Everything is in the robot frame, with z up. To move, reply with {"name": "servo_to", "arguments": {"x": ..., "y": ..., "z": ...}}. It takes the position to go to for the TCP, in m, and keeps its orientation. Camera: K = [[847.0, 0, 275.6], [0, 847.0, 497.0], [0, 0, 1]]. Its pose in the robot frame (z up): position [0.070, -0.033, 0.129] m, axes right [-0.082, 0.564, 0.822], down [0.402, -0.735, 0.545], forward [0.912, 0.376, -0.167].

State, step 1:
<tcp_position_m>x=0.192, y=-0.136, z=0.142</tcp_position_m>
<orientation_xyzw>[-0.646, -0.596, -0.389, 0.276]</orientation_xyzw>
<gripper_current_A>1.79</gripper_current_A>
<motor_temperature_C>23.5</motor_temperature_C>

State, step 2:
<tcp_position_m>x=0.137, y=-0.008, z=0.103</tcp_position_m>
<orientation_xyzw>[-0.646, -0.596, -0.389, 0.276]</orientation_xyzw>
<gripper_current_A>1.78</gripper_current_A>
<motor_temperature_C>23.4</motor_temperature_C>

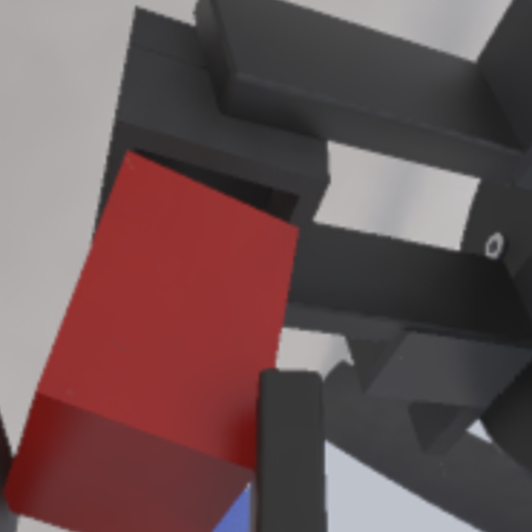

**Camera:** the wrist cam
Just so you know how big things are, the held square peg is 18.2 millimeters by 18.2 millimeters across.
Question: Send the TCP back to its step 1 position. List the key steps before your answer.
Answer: Now at x=0.137, y=-0.008, z=0.103
Move by x=0.055, y=-0.128, z=0.039
x: 0.137 + 0.055 = 0.192
y: -0.008 - 0.128 = -0.136
z: 0.103 + 0.039 = 0.142
Answer: {"name": "servo_to", "arguments": {"x": 0.192, "y": -0.136, "z": 0.142}}

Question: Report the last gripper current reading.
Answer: 1.78 A

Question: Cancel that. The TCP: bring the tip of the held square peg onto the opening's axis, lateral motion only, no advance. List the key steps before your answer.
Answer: Now at x=0.137, y=-0.008, z=0.103
Move by x=0.005, y=0.000, z=0.001
x: 0.137 + 0.005 = 0.142
y: -0.008 + 0.000 = -0.008
z: 0.103 + 0.001 = 0.104
Answer: {"name": "servo_to", "arguments": {"x": 0.142, "y": -0.008, "z": 0.104}}
